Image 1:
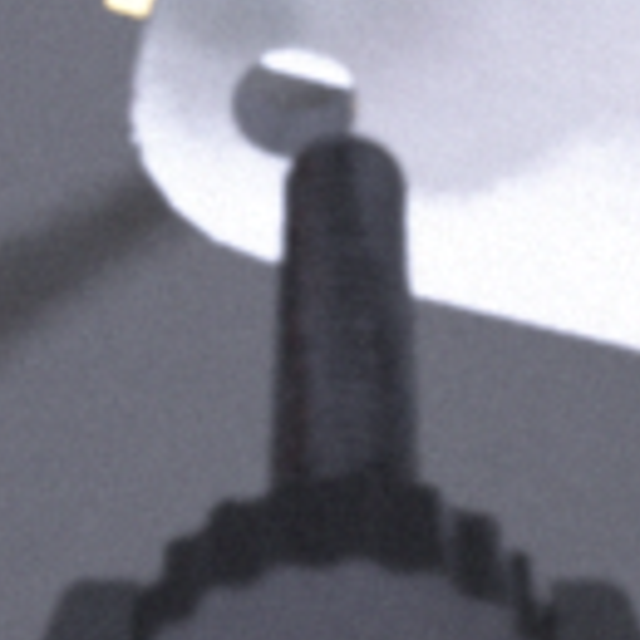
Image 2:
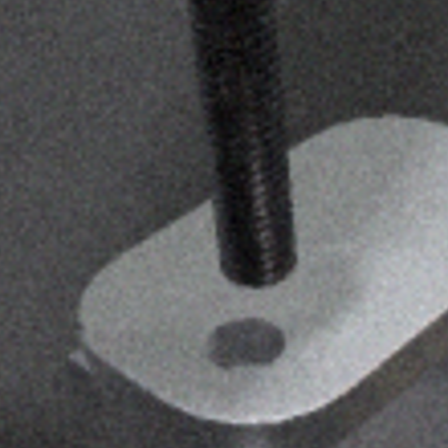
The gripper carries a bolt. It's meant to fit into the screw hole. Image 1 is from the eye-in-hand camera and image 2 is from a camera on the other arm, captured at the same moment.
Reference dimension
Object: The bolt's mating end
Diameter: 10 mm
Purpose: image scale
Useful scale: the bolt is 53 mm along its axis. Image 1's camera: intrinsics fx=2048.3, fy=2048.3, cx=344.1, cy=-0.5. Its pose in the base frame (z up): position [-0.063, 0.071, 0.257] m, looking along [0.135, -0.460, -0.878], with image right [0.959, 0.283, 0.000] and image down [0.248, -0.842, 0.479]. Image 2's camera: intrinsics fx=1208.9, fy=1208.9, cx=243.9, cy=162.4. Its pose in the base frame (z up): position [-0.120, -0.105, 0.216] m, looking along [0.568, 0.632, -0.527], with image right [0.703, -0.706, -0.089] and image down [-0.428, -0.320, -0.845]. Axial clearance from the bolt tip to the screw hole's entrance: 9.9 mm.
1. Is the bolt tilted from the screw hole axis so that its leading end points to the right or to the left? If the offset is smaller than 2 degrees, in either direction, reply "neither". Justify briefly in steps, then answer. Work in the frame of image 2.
Leading end at [259, 266]
30 mm back along its center line: [237, 54]
If it were straight, that would be at [237, 54]
The difference has a component of 0.0 px to the right
At about 8.83 px/mm, that's 0.0 / 8.83 = 0.0 mm
Its back end leans asin(0.0 / 30) = 0° that way
So: neither

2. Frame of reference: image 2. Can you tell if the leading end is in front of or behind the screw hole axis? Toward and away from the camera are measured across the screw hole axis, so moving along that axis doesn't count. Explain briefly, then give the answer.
Image 2: leading end at [259, 266], screw hole at [245, 344]
Image 1: leading end at [344, 182], screw hole at [294, 107]
Let g be the gap along the axis, d the offset away from image 2's camera, and s the offset to the right in image 2
s ≈ 2.8 mm
In image 2 it looks 9.5 mm out along the axis: 0.76 g + 0.65 d - 0.01 s = 9.5
In image 1 it looks 5.7 mm out along the axis: 0.53 g - 0.49 d + 0.7 s = 5.7
Solving: g = 9.9 mm, d = 3.1 mm
So: behind
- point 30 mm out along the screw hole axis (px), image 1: [285, 336]
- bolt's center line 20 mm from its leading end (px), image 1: [344, 344]
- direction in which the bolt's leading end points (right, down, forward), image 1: [0.00, -0.48, 0.88]
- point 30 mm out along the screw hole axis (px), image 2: [222, 145]
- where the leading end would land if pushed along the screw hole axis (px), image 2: [265, 326]
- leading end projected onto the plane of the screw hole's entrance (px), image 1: [344, 115]
